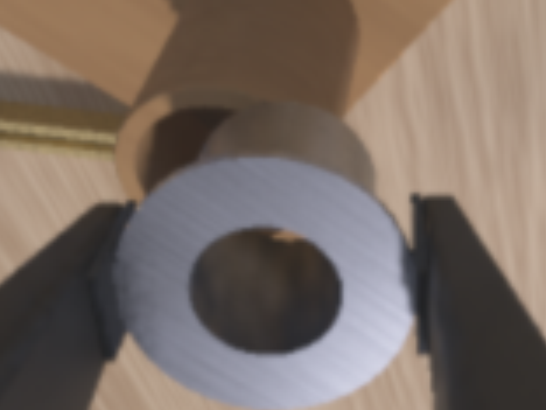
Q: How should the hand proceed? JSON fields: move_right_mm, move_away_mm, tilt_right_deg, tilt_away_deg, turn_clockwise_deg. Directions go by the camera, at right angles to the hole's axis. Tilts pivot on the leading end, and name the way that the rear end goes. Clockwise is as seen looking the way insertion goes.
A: {"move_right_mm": -10.1, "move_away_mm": 5.8, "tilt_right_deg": -1, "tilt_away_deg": 14, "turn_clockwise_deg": 0}
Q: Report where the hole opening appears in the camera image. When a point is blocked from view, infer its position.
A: (221, 178)
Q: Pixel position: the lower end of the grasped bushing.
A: (287, 185)
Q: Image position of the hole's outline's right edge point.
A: (305, 204)
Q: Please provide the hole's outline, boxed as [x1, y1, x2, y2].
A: [134, 106, 308, 242]
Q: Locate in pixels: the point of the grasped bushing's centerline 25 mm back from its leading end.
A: (270, 272)
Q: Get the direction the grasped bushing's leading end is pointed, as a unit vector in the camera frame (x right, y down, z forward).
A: [-0.01, -0.46, 0.89]
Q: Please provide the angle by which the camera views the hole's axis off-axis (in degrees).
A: 42.2°
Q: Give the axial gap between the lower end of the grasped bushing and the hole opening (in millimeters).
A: 3.5 mm
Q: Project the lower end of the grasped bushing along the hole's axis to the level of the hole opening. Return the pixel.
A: (290, 171)
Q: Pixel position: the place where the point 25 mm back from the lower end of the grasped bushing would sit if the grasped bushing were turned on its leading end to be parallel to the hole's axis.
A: (255, 304)
